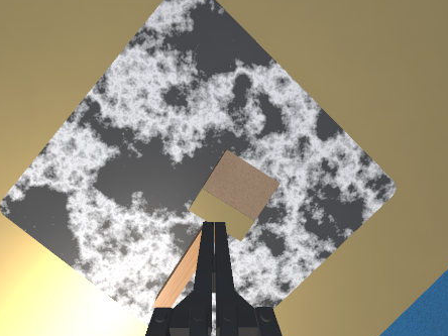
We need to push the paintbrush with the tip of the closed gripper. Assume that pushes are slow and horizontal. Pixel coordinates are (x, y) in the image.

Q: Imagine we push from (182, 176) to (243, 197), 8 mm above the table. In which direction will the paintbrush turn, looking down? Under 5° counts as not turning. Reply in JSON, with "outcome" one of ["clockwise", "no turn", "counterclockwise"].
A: {"outcome": "clockwise"}

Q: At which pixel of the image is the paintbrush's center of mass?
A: (216, 220)
